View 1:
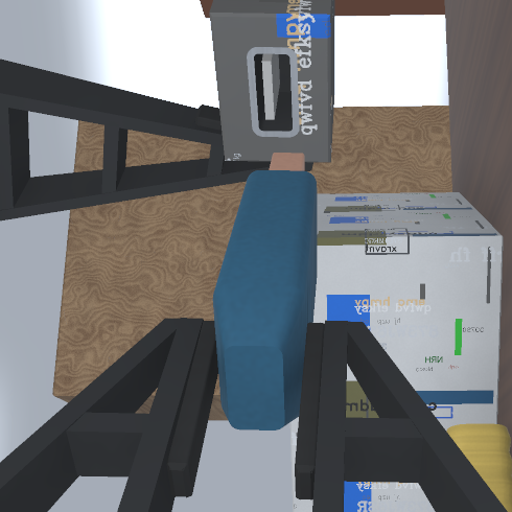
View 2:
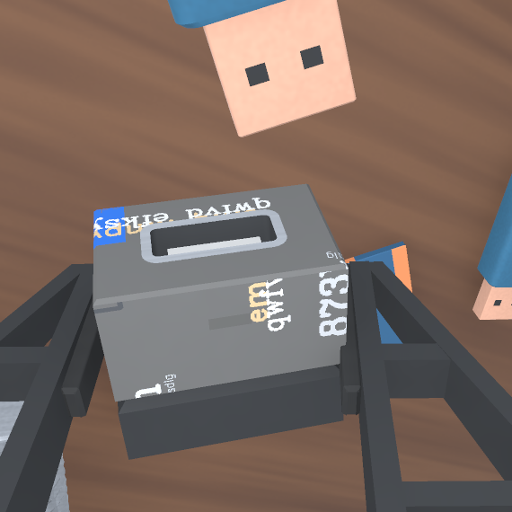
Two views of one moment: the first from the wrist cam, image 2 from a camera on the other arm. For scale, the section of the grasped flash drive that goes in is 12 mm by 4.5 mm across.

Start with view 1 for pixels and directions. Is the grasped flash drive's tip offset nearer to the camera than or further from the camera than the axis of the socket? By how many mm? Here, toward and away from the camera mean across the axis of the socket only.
9 mm further
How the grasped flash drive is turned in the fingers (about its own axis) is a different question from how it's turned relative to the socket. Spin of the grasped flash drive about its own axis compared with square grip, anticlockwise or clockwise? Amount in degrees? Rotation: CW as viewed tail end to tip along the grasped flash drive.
0.0°
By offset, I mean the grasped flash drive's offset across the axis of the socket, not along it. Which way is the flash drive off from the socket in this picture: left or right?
right
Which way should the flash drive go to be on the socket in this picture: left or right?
left
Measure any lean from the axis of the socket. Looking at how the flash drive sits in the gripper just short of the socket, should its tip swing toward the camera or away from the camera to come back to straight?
Its tip should swing 12.4° toward the camera.
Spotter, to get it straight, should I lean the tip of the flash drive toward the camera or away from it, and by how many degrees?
Toward the camera, 12.4°
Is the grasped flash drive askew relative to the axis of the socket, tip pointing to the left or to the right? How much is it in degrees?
1.7° right
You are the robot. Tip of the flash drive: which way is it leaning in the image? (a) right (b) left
a
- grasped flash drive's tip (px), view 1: (289, 191)
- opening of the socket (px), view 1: (273, 93)
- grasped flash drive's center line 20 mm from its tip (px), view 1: (278, 254)
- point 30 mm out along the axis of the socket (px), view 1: (254, 216)
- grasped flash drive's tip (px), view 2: (293, 111)
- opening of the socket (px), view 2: (213, 235)
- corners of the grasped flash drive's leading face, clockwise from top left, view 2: (232, 120), (345, 84), (357, 101), (239, 139)
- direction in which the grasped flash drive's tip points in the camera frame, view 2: [0.23, 0.76, 0.60]
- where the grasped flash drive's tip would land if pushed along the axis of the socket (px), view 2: (295, 210)
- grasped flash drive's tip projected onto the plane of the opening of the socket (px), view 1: (294, 148)
